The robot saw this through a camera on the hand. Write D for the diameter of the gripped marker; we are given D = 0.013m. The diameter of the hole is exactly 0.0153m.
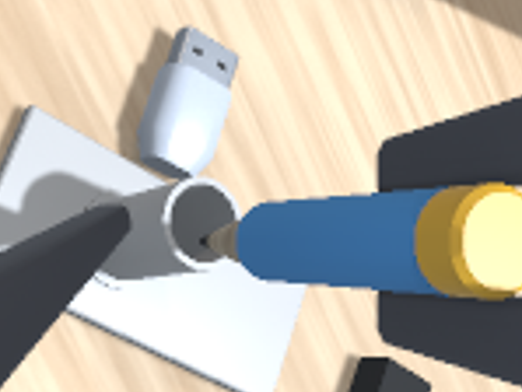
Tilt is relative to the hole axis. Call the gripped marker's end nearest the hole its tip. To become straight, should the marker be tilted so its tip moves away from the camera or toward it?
It should be tilted so its tip moves toward the camera.
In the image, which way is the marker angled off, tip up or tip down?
Tip up
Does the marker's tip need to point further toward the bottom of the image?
Yes
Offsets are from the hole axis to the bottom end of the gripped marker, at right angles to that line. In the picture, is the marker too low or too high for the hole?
It's too low in the picture.
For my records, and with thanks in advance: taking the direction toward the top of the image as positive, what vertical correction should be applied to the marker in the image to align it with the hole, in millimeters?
+3.3 mm
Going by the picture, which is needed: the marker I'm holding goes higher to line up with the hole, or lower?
higher
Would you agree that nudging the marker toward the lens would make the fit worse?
Yes
